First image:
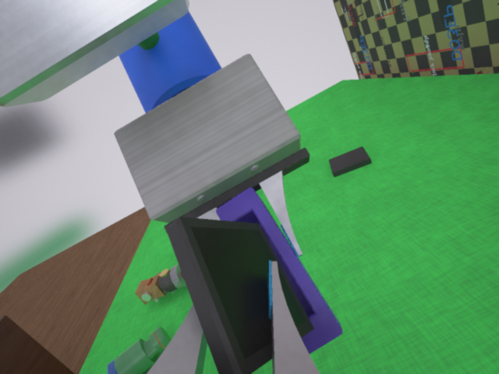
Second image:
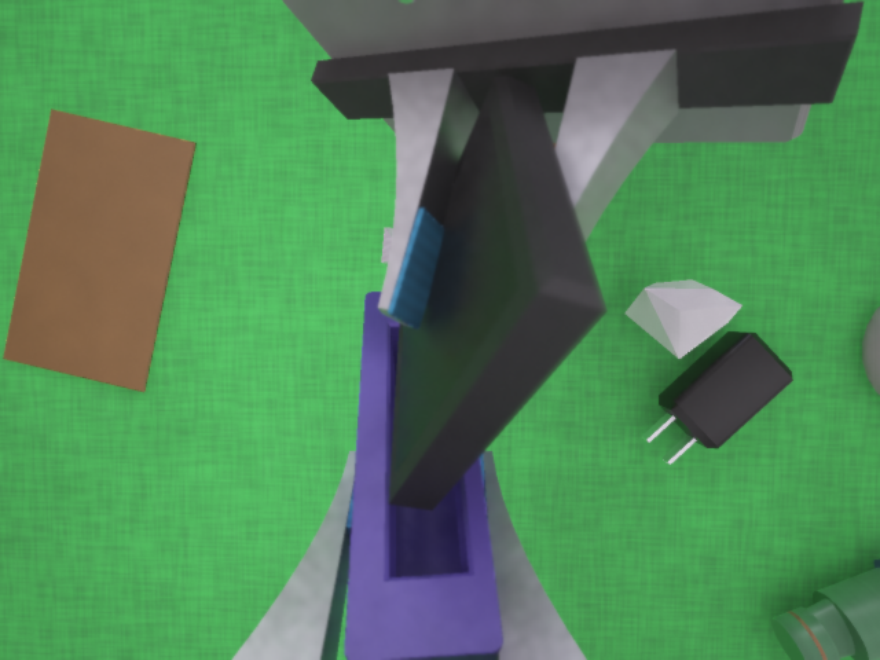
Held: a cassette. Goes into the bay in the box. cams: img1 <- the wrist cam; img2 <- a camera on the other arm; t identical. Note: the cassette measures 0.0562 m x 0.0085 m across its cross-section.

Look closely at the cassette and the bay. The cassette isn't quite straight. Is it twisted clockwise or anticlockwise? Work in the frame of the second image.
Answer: clockwise
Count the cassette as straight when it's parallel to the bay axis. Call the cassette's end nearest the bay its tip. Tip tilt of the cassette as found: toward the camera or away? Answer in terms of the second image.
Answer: As found, the tip is tilted 2° away from the camera.
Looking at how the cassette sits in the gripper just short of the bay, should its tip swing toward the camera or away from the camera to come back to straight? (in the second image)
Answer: Its tip should swing 2° toward the camera.
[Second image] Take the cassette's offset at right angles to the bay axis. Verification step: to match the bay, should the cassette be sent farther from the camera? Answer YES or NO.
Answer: NO
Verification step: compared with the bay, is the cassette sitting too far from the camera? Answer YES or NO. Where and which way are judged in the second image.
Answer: YES
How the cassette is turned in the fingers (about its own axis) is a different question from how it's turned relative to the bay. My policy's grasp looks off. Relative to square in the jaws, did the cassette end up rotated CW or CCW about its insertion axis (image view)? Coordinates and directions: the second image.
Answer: CCW
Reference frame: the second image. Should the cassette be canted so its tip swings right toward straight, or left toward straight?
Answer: Right
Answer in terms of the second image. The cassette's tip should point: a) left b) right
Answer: b
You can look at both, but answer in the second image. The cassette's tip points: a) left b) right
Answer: a
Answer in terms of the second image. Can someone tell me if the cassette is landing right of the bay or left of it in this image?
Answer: It's landing left of it.
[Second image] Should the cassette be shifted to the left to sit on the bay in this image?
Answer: No
